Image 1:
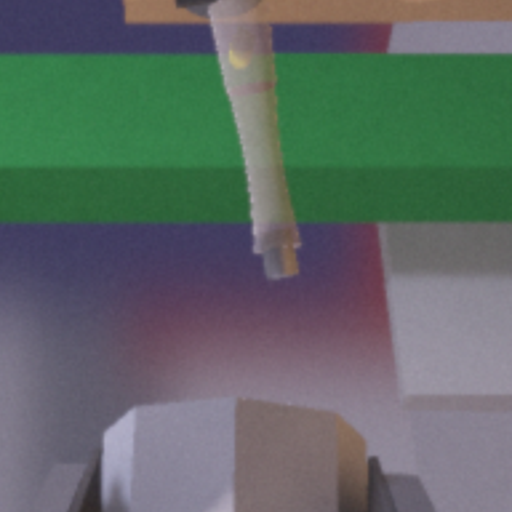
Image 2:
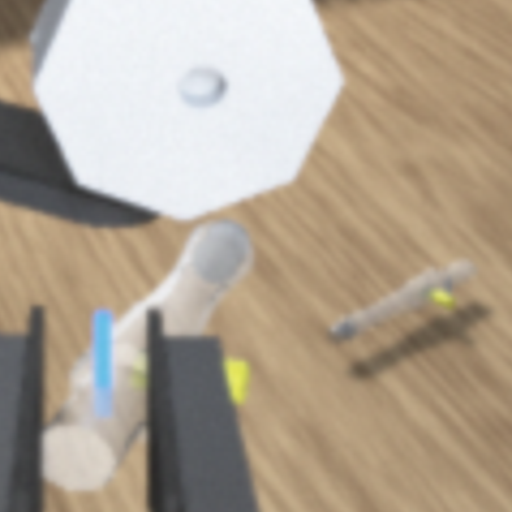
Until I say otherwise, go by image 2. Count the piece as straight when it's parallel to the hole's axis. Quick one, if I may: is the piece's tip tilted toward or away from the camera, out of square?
Away
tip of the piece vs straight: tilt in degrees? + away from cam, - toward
+15.3°
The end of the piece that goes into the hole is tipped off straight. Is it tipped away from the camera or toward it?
away
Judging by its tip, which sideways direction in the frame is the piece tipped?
Right
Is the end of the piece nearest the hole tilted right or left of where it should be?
right
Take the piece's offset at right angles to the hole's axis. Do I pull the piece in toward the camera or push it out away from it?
Pull it in toward the camera, 6.9 mm.
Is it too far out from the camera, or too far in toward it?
Too far out from the camera, 6.9 mm.
